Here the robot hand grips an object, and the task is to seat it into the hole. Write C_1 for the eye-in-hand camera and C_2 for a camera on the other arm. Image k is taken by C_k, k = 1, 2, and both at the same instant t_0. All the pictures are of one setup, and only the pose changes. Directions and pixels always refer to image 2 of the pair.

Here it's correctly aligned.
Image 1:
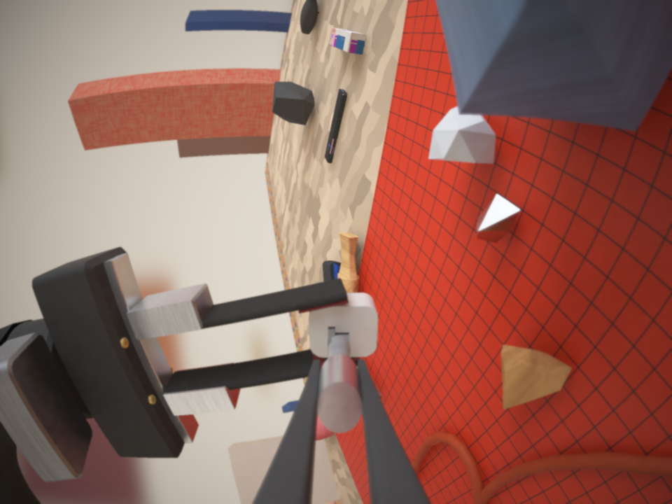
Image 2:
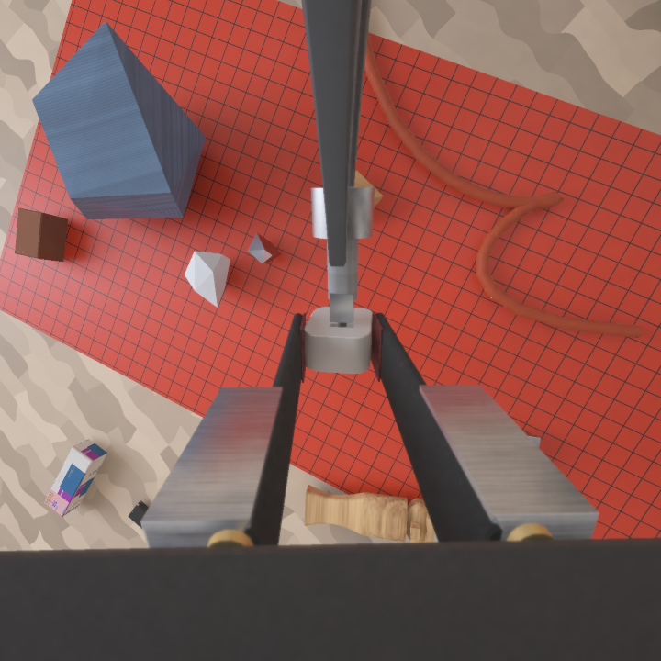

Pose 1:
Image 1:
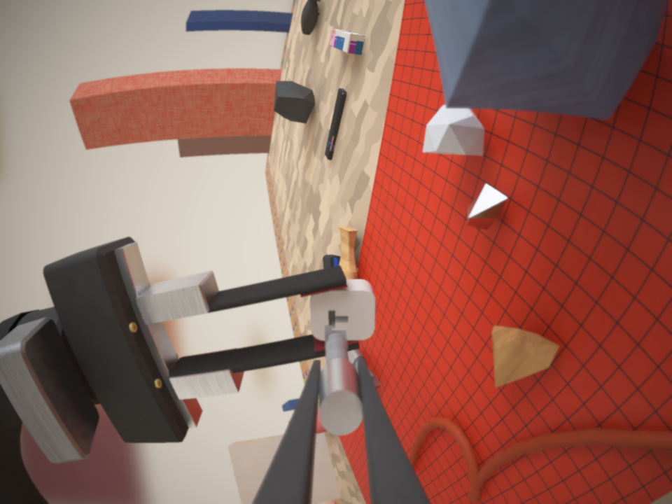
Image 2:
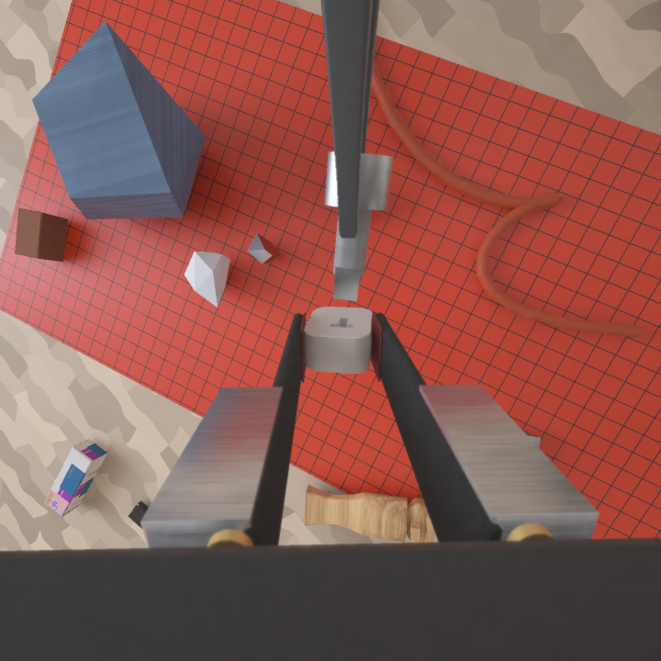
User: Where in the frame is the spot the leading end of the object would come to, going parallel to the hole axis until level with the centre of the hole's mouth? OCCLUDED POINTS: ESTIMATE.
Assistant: [346, 324]

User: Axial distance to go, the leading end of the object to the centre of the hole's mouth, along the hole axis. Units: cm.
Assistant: 1.18 cm

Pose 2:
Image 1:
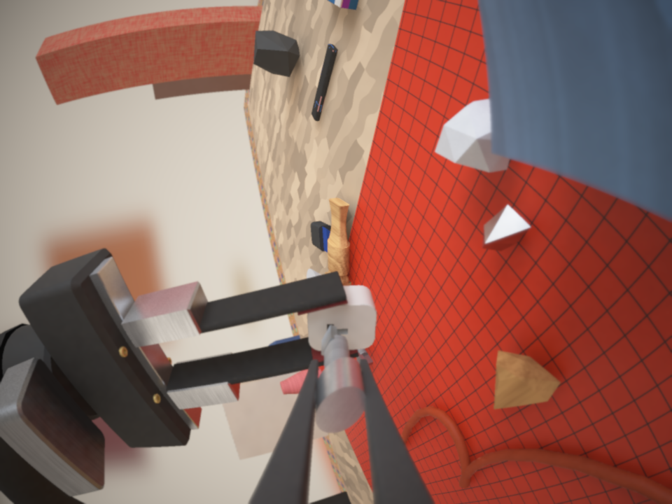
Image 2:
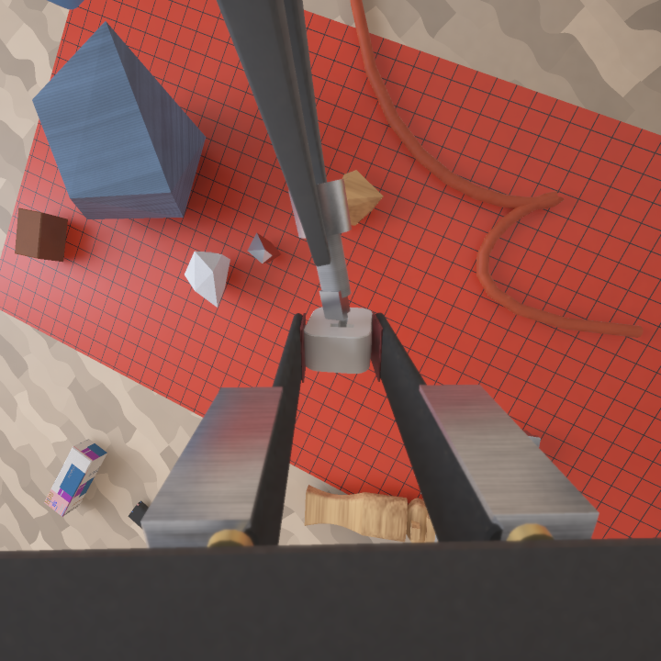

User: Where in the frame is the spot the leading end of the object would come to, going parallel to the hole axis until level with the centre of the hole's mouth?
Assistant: [341, 323]

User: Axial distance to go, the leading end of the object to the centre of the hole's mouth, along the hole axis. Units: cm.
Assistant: 0.36 cm

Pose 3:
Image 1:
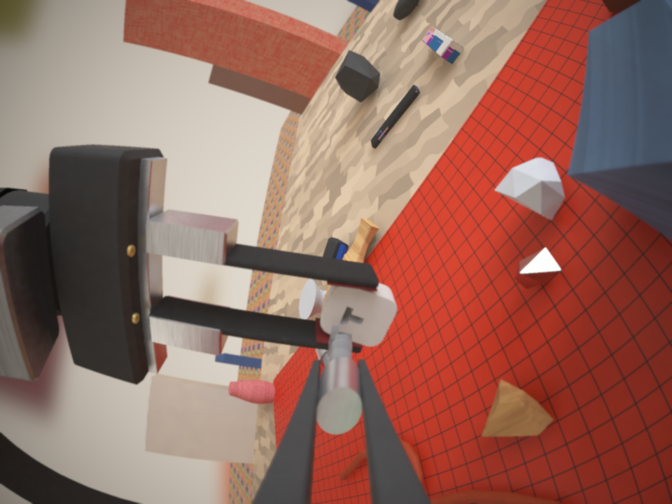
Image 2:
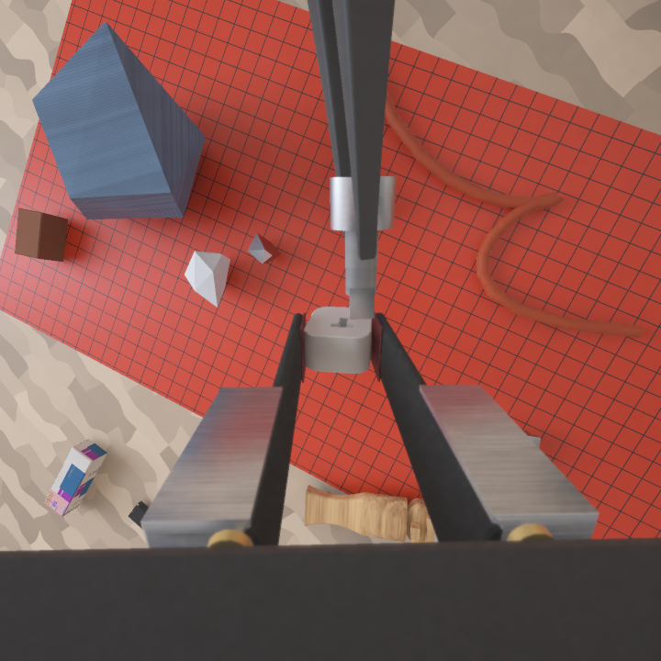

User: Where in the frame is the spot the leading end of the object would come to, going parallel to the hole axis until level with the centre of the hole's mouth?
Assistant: [360, 326]

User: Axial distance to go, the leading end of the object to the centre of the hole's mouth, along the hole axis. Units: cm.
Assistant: 0.50 cm

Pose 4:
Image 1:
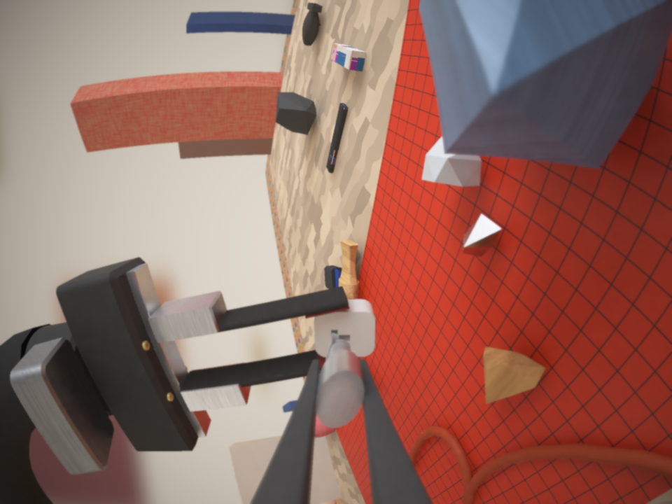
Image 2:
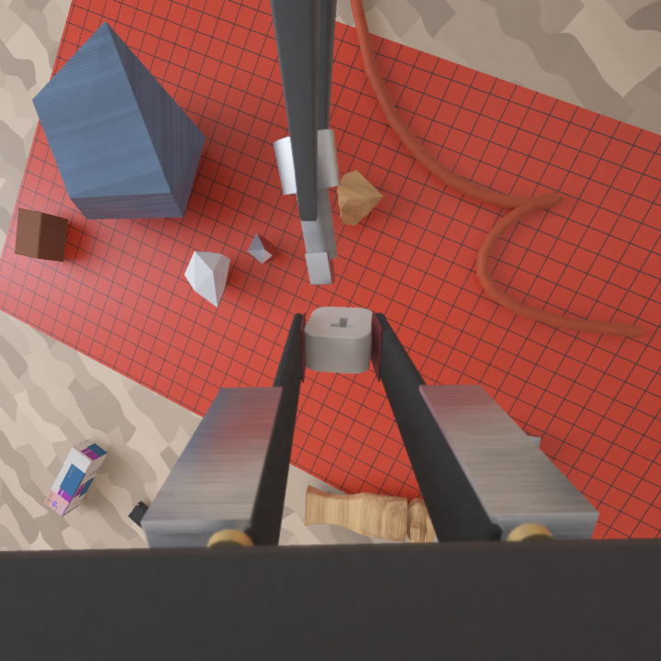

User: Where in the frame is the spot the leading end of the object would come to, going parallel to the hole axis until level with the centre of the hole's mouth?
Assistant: [327, 322]

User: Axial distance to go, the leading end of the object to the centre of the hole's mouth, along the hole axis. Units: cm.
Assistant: 1.78 cm

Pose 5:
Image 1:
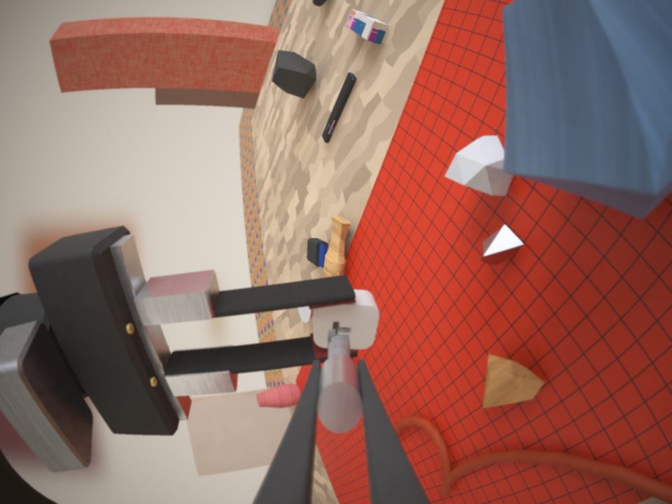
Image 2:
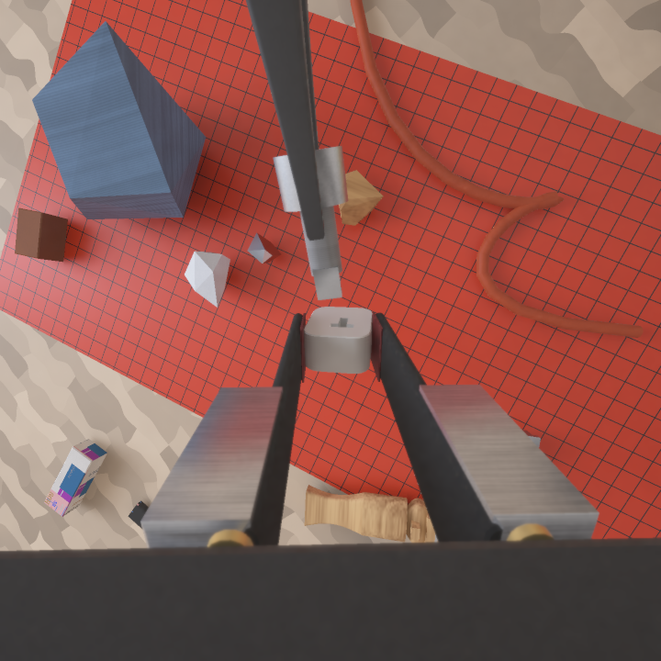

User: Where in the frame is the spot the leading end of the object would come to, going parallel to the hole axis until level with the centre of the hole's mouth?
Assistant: [331, 325]

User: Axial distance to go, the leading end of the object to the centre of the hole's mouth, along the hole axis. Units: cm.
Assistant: 1.32 cm
